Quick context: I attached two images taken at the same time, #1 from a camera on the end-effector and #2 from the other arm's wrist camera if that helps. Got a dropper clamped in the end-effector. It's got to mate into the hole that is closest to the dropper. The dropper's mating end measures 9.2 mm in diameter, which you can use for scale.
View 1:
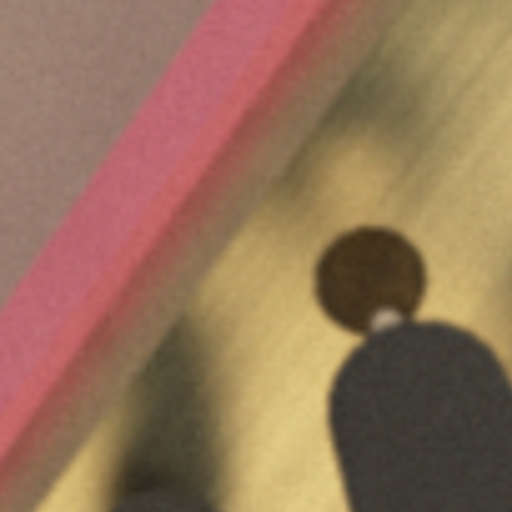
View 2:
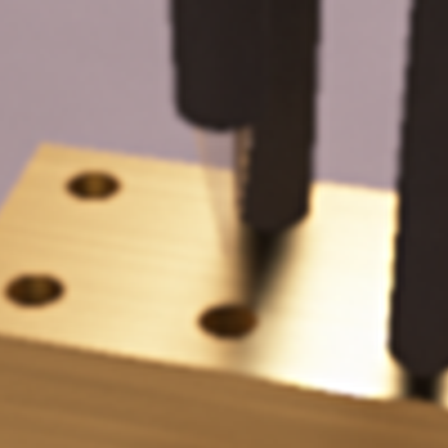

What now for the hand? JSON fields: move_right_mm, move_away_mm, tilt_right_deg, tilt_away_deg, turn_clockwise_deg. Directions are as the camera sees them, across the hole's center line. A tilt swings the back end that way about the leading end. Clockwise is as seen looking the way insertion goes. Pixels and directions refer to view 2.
{"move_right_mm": 0.2, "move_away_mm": -0.5, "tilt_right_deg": 2, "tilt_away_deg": -1, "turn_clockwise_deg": 0}
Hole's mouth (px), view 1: [370, 281]
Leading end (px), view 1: [385, 320]
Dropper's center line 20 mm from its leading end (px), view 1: [410, 386]
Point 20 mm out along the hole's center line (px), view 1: [386, 346]
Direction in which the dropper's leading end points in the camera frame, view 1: [-0.03, -0.36, 0.93]
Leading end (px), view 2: [226, 255]
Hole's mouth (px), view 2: [227, 321]
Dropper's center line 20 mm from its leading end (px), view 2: [222, 143]
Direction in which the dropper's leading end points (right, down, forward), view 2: [0.00, 0.71, 0.70]
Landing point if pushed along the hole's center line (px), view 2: [226, 319]
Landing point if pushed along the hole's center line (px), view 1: [375, 282]
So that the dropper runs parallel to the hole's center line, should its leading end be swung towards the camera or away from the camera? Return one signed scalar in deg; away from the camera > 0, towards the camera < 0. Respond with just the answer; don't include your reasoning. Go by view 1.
-1
